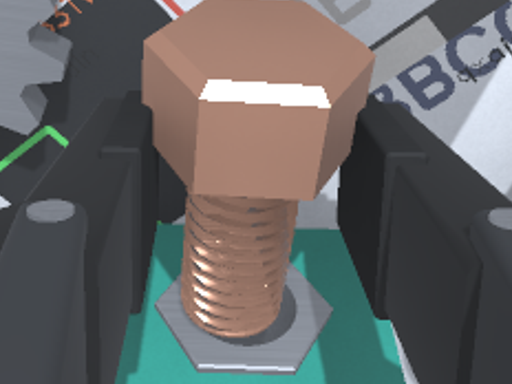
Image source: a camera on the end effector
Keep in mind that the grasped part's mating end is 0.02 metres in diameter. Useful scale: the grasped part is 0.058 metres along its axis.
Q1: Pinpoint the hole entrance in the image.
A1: (243,304)
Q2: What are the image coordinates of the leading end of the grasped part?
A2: (230,299)
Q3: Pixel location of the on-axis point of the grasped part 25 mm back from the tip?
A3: (242,201)
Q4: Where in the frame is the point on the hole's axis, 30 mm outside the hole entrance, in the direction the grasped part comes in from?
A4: (253,182)
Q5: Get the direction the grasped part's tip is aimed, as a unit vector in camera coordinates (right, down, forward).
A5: [-0.06, 0.83, 0.55]
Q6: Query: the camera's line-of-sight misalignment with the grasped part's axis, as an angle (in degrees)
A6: 43
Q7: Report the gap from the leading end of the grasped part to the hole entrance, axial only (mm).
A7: 1.6
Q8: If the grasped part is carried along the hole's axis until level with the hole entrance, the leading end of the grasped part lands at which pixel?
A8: (230,305)
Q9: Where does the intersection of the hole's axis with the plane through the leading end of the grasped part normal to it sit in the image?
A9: (244,298)
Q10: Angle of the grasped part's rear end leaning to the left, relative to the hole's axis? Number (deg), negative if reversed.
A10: -2
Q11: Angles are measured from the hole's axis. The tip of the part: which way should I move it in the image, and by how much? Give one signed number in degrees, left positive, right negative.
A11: -2°
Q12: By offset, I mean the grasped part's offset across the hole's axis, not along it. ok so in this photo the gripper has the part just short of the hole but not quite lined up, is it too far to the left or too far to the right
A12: too far to the left
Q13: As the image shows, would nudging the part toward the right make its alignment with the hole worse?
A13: No
